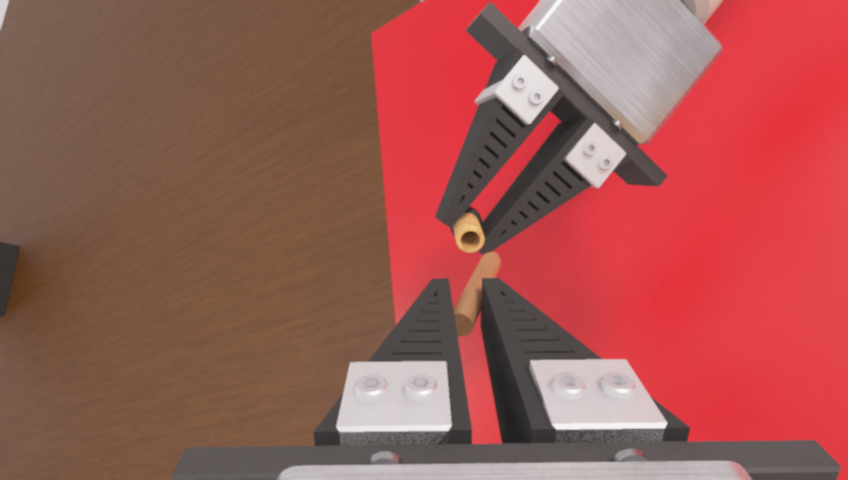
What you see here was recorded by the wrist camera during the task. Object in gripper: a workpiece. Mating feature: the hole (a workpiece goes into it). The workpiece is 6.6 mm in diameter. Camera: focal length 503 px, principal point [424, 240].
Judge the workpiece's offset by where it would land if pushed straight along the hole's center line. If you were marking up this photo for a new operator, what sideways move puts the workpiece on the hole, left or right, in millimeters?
Left, 5.4 mm
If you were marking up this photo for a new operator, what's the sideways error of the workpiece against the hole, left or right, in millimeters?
Right, 5.4 mm
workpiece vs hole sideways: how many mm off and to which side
5.4 mm, right
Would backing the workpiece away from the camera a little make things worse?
Yes
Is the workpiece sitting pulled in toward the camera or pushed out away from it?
Pushed out away from the camera, 3.5 mm.
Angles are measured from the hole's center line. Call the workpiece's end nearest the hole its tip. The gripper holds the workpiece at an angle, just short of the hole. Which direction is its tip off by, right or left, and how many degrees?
Right, 18 degrees
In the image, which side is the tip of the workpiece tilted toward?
Right
